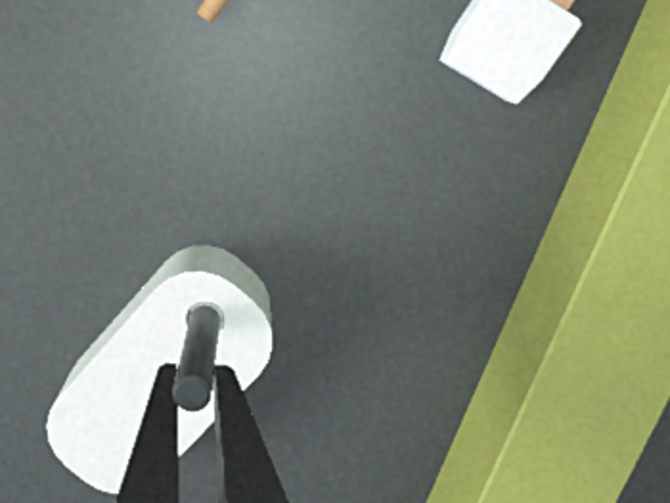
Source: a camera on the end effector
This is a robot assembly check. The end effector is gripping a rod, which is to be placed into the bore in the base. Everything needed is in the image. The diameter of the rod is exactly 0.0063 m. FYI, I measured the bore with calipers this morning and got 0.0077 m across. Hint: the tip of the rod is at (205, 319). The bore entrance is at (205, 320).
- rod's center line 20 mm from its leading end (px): (198, 358)
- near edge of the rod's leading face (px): (207, 307)
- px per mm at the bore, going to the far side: 4.7
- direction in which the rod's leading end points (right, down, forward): [0.12, -0.23, 0.97]
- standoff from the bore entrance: 1.1 mm
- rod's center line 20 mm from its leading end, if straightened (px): (198, 358)
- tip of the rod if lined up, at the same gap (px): (204, 322)
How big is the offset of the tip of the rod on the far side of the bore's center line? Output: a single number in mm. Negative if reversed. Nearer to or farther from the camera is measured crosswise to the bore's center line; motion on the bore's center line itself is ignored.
-0.6
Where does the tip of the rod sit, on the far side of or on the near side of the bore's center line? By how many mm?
near side, 0.6 mm
